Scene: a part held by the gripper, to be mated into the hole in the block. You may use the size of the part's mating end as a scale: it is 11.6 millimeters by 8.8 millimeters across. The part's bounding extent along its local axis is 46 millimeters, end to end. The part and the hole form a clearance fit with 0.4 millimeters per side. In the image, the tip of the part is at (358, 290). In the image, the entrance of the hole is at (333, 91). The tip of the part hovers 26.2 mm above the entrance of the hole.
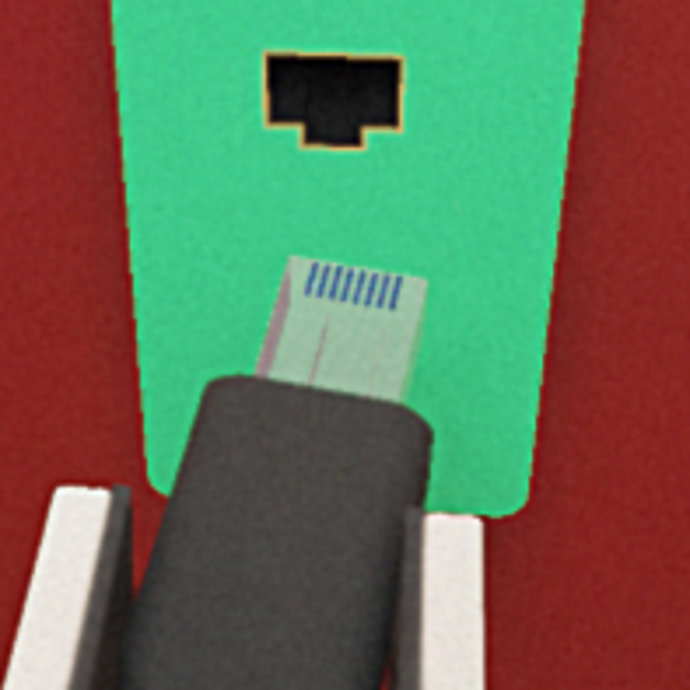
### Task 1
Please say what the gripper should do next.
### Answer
Swing the part's tail end 7 deg to the right and 15 deg toward the viewer, pivoting on its leading end. Turn it 2 deg anticlockwise, as seen from its tail end. Move the part 4.4 mm to the left and 2.9 mm toward the viewer. Then push it straight in.
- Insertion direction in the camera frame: [0.11, -0.68, 0.72]
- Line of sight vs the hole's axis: 31 deg
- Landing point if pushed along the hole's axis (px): (376, 124)
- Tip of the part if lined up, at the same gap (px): (309, 256)
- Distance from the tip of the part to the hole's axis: 5.3 mm
